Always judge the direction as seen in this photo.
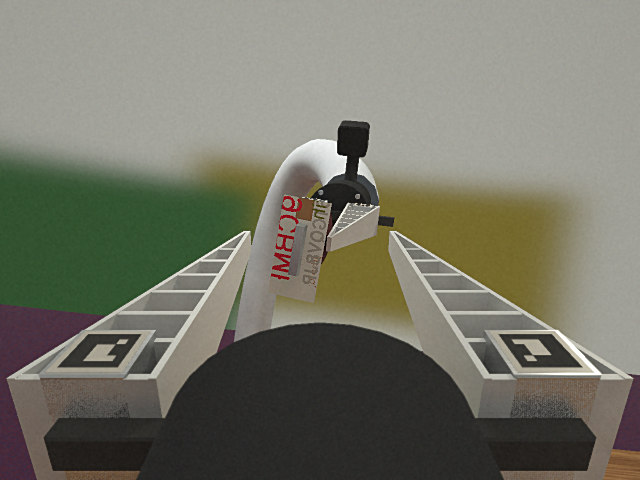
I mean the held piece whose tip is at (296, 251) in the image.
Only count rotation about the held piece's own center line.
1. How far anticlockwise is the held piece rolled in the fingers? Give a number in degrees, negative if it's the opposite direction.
-4.2

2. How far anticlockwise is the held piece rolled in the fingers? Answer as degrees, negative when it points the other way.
-4.2
